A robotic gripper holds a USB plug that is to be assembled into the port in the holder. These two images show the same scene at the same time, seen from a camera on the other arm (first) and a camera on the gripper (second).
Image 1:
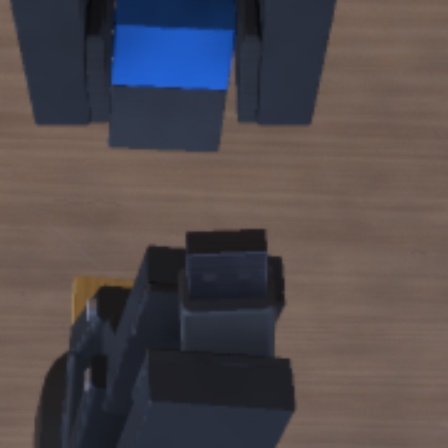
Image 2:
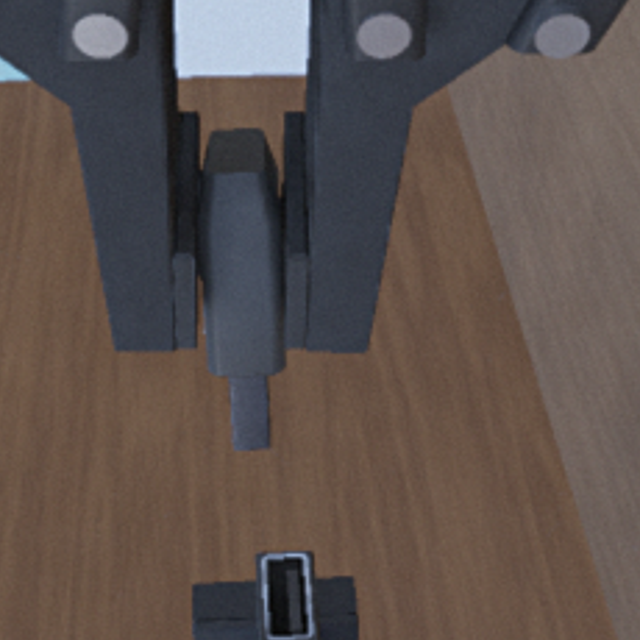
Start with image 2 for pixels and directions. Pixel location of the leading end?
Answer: x=252, y=419
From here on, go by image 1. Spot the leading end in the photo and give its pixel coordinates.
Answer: x=226, y=241
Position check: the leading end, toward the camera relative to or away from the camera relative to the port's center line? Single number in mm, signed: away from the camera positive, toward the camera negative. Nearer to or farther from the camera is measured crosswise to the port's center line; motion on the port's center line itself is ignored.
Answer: -2
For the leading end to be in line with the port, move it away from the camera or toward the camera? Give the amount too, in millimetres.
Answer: 2 mm away
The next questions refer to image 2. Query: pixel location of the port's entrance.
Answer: x=286, y=596
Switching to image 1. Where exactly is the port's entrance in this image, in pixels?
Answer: x=163, y=130
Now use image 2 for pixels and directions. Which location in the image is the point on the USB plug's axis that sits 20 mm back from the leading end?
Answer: x=244, y=284
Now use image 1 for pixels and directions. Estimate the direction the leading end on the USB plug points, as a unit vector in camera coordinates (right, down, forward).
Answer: [-0.04, -0.69, -0.72]
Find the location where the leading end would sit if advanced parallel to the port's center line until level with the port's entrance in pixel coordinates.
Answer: x=241, y=151
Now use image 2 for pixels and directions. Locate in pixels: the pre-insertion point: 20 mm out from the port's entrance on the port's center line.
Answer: x=282, y=488
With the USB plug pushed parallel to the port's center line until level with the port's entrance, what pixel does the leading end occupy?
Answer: x=258, y=532
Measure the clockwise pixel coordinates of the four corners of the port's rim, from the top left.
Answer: x=265, y=558, x=303, y=556, x=309, y=635, x=269, y=637
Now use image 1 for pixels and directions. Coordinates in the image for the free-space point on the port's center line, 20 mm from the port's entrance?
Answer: x=155, y=217
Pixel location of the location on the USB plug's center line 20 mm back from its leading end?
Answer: x=227, y=315
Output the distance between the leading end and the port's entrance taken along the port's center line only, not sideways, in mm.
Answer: 21
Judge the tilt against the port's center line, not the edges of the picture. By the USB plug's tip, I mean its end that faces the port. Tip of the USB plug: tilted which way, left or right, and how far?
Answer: 6° to the left
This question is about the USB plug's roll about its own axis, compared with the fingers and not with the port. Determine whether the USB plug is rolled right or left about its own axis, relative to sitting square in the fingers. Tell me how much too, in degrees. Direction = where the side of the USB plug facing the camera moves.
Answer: 0°
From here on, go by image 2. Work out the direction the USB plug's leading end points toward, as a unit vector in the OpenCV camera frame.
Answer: [0.06, 0.83, 0.55]
